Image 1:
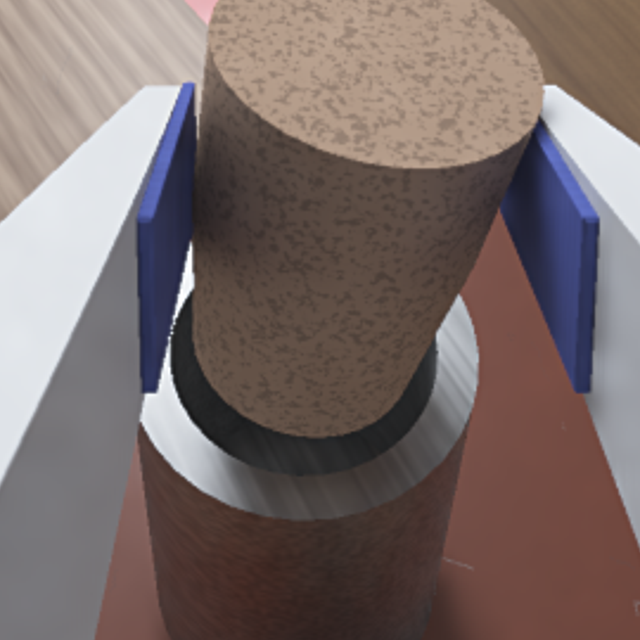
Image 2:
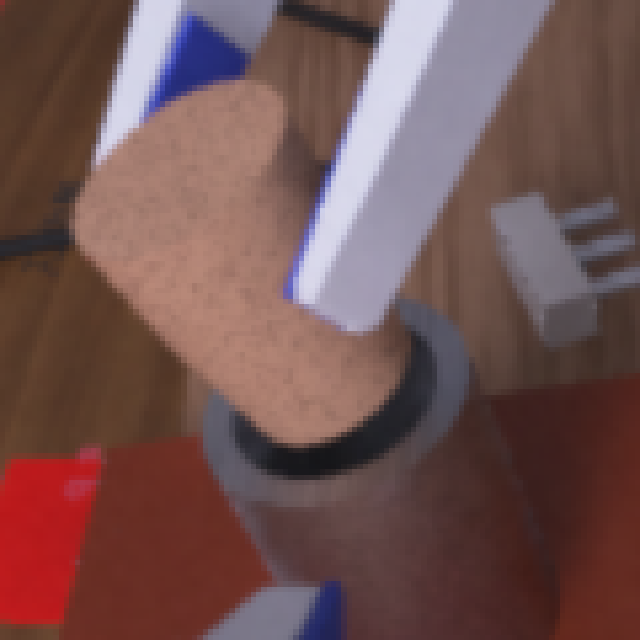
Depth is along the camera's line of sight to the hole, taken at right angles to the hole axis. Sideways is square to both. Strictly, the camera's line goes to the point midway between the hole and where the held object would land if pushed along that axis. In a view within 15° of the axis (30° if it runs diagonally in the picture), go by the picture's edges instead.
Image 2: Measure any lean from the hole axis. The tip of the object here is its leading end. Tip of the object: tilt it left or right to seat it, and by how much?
Left by 9.4°
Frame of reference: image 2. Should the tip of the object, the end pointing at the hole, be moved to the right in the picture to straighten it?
No
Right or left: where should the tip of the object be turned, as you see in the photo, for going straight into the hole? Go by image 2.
left
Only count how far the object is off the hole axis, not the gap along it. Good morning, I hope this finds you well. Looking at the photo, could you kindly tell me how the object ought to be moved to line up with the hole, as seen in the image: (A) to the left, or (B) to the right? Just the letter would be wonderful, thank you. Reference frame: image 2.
A
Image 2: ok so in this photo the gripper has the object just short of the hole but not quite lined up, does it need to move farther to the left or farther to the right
farther to the left
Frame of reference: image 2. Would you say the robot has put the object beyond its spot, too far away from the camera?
Yes
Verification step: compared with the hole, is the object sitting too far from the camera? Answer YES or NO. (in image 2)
YES
